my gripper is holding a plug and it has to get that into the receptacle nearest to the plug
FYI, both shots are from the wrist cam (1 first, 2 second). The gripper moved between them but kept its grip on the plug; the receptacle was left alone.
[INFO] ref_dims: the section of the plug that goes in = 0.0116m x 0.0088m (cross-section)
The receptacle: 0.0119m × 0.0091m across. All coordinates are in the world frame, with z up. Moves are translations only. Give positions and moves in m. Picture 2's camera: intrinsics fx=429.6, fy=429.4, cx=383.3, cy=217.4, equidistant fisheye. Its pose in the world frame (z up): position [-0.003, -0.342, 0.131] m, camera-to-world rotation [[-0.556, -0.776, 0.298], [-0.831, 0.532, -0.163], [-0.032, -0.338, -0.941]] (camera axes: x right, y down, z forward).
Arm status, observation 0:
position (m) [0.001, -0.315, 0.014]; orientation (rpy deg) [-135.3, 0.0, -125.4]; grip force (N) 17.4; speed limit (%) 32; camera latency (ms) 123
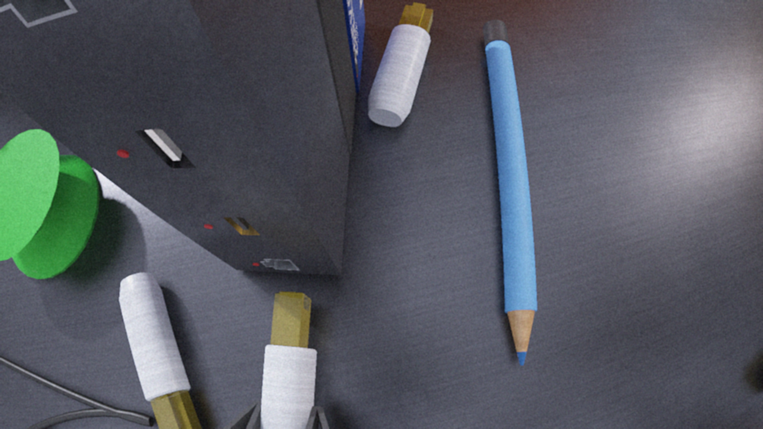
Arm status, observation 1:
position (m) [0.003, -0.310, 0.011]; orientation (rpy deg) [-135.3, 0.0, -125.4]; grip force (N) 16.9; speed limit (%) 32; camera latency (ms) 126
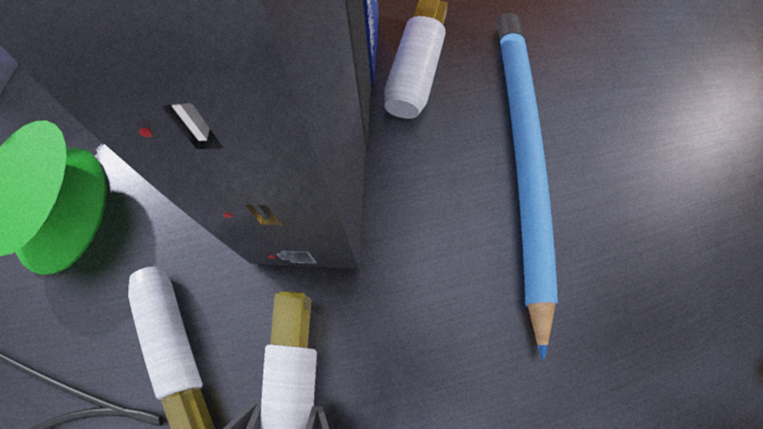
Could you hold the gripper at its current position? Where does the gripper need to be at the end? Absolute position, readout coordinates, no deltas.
[0.003, -0.310, 0.011]
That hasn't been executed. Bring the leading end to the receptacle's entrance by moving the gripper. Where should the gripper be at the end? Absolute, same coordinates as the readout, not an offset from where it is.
[0.012, -0.317, 0.011]
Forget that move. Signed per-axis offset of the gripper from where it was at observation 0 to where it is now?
[0.002, 0.005, -0.003]
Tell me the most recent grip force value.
16.9 N
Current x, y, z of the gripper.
[0.003, -0.310, 0.011]
